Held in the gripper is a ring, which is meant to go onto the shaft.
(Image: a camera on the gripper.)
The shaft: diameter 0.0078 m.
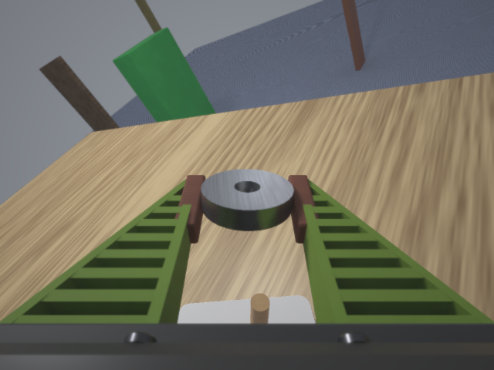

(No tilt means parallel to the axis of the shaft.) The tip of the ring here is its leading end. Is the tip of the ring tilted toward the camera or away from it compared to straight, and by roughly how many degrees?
Toward the camera, 12°
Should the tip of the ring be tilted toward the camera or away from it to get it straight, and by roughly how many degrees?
Away from the camera, 12°
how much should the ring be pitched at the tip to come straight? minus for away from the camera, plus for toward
-12°
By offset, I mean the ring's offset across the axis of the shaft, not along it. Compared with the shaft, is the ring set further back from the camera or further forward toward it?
Further back
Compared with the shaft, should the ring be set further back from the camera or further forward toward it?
Further forward
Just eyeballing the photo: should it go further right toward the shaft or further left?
It should go further right.
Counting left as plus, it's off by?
6 mm
